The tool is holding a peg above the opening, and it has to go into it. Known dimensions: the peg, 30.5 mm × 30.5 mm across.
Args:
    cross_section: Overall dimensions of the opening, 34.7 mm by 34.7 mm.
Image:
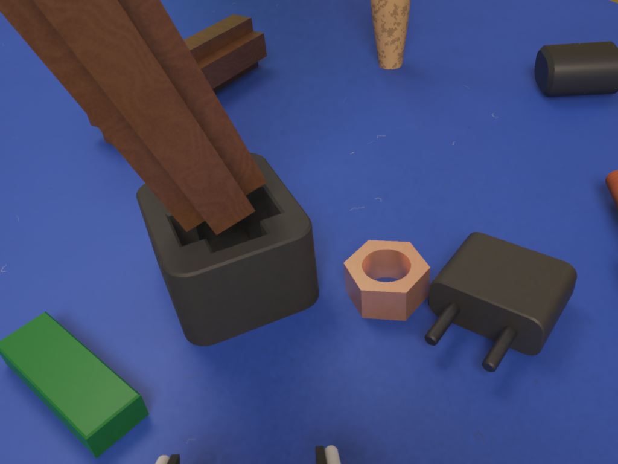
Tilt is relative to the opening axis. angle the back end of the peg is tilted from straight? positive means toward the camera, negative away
+12°

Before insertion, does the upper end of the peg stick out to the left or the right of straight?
left

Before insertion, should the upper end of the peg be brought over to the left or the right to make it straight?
right
